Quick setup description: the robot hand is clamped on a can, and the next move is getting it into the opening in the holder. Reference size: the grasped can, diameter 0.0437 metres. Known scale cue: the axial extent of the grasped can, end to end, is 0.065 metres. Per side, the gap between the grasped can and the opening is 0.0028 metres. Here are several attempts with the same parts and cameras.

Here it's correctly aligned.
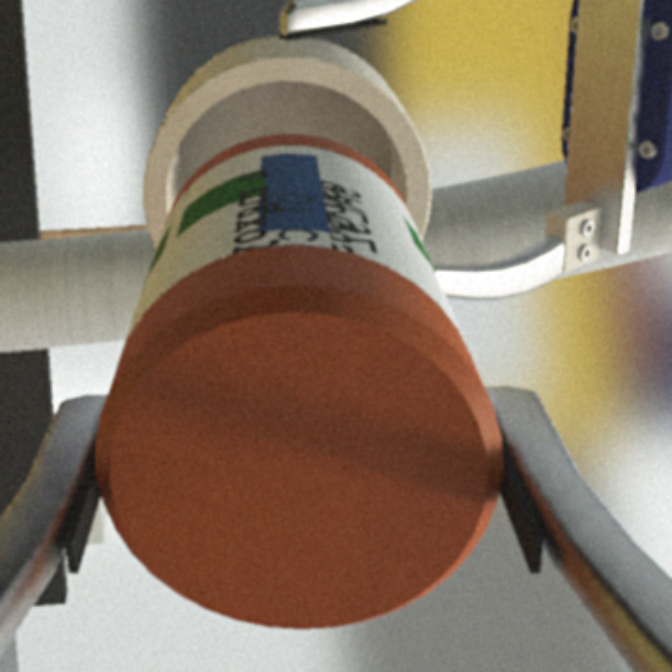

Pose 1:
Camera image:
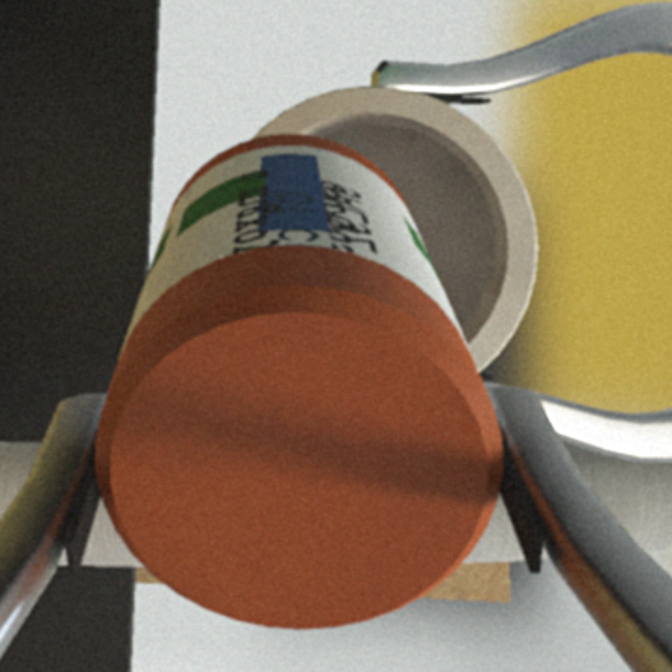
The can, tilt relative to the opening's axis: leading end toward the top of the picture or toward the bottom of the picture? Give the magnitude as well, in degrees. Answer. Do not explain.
up, 19 degrees
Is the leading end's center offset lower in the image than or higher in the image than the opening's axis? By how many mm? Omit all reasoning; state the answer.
lower, 0.4 mm

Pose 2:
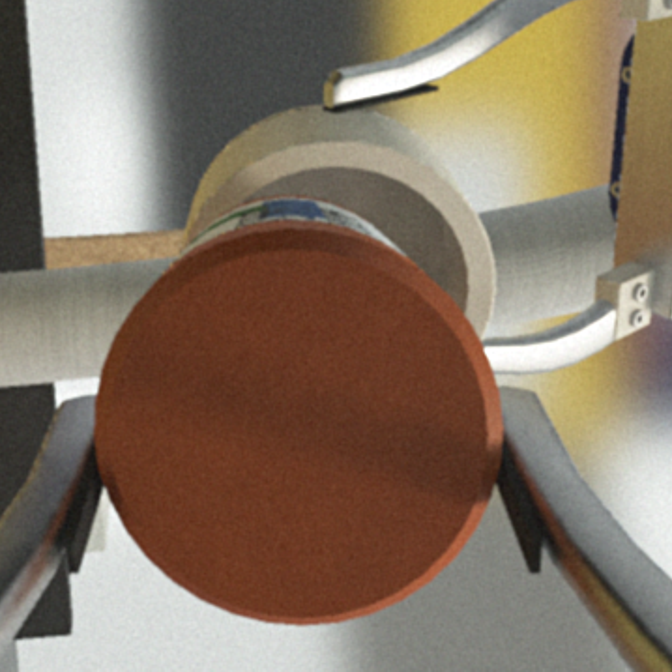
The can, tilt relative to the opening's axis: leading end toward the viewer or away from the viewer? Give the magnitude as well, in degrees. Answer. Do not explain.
away, 15 degrees
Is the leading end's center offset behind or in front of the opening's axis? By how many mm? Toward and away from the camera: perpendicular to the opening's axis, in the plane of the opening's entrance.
behind, 0.1 mm

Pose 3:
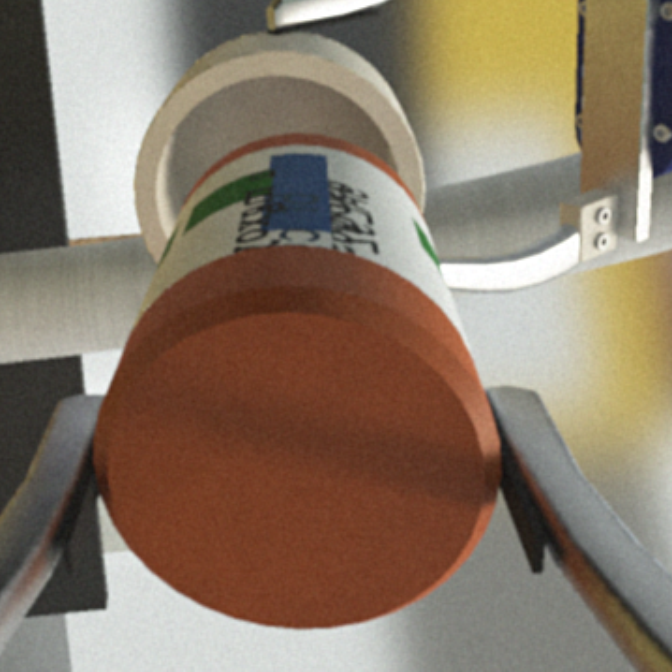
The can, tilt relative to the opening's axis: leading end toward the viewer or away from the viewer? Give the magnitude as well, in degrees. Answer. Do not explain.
0 degrees
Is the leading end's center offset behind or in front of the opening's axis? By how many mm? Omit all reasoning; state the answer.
behind, 1.1 mm

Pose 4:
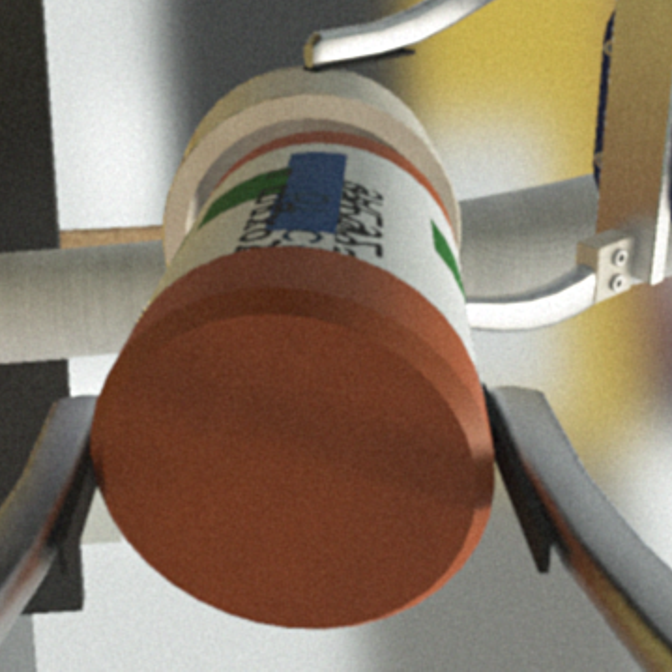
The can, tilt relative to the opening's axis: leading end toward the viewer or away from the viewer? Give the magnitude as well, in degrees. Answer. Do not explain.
0 degrees
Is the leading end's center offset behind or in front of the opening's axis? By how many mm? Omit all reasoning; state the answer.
in front, 6.2 mm

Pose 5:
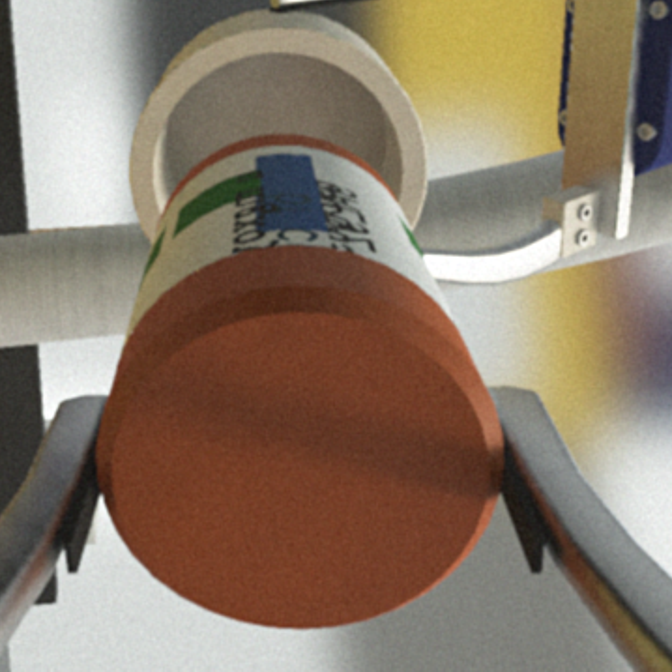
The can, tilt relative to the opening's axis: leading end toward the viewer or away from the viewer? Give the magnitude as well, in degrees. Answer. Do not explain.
0 degrees
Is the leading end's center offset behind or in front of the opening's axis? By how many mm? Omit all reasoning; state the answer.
behind, 6.4 mm

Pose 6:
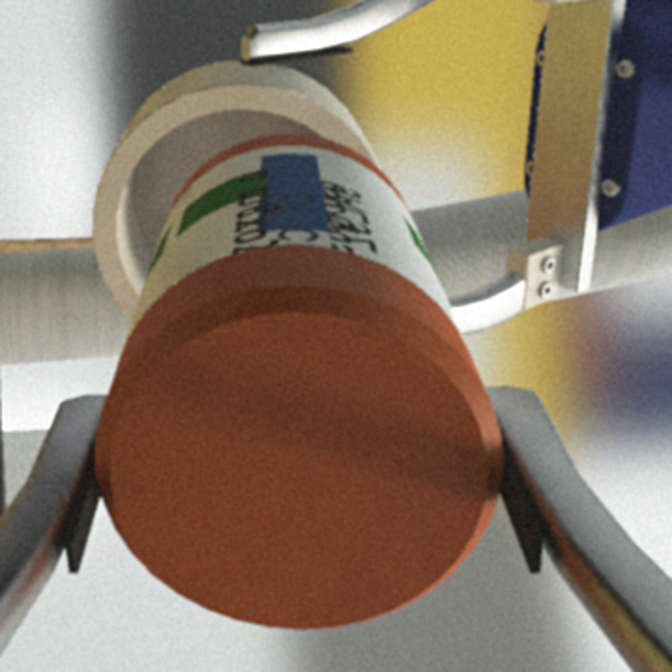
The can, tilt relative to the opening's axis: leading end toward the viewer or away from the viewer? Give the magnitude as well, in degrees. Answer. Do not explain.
toward, 1 degree
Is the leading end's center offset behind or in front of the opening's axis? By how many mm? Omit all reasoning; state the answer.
in front, 2.5 mm
